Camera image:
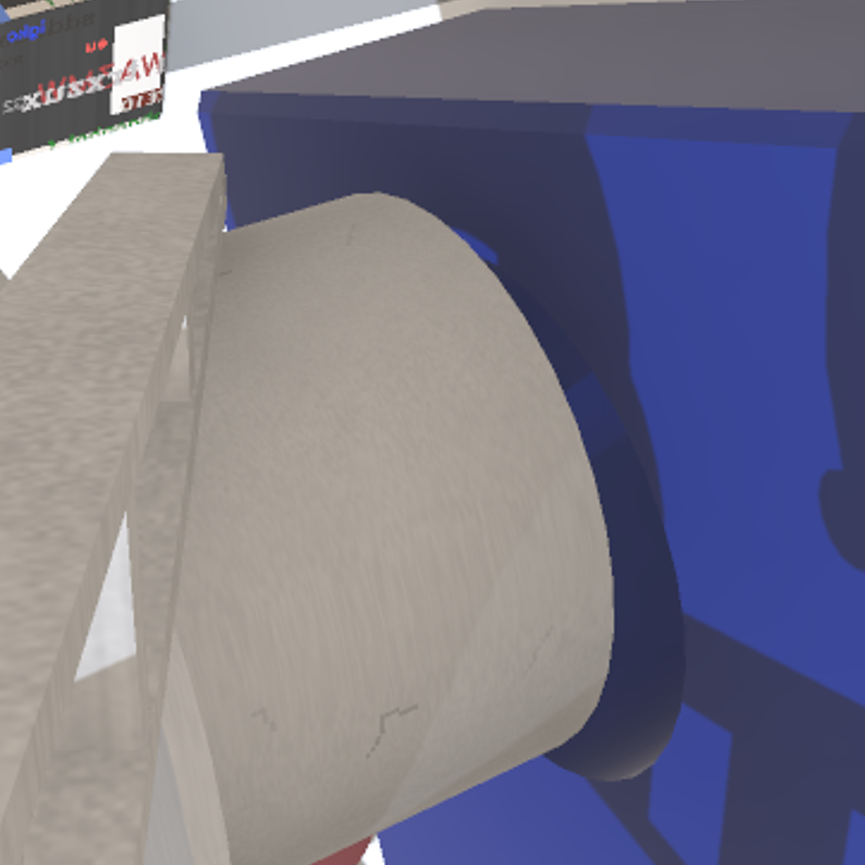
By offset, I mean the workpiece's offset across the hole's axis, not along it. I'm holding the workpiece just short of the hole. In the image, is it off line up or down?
up
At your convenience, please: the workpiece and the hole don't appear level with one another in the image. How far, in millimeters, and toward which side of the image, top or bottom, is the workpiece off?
Toward the top, 4 mm
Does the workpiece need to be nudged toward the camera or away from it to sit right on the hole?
Away from it
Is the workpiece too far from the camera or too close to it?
Too close to the camera, by 4 mm.
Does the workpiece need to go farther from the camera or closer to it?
Farther from the camera, by 4 mm.
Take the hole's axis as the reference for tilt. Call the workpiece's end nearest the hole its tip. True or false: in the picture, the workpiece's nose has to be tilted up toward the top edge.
True
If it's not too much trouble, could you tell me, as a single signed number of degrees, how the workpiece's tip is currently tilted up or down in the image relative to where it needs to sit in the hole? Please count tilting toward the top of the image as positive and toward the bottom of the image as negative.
-2°
